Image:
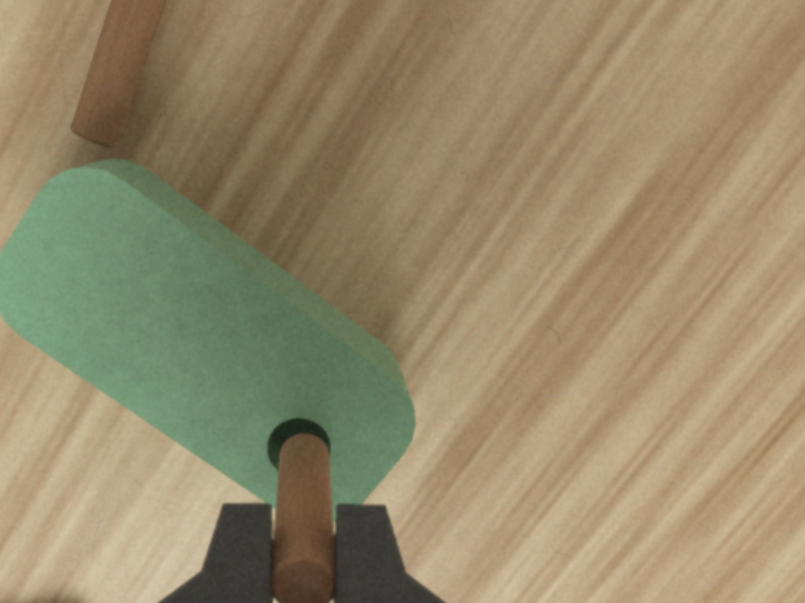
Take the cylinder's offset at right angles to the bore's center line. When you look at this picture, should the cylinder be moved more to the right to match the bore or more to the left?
left
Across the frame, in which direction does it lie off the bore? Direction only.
right
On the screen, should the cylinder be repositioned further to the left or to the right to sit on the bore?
It should be repositioned further to the left.
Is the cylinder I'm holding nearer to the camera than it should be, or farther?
It's farther than it should be.
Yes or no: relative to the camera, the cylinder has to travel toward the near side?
Yes
